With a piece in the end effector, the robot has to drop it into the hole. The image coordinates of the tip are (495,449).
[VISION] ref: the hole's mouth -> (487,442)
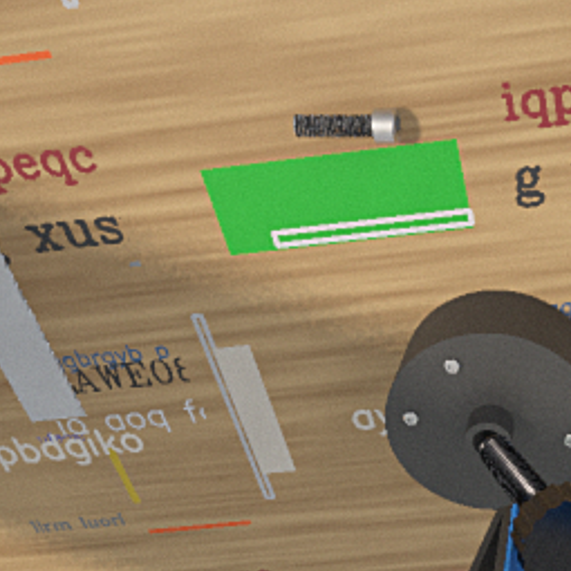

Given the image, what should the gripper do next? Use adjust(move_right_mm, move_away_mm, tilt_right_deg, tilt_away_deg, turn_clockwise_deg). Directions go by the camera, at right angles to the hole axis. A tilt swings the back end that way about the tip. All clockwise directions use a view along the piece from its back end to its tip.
adjust(-2.0, 17.8, -23, 14, 0)
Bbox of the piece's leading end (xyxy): [479, 434, 510, 464]
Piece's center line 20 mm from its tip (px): (526,489)
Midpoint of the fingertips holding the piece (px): (566,512)
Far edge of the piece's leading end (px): (494,464)
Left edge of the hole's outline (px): (472,440)
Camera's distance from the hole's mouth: 20.7 cm
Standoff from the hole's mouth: 26 mm
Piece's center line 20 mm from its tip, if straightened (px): (486,507)
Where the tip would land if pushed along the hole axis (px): (503,389)
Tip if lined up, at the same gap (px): (477,507)
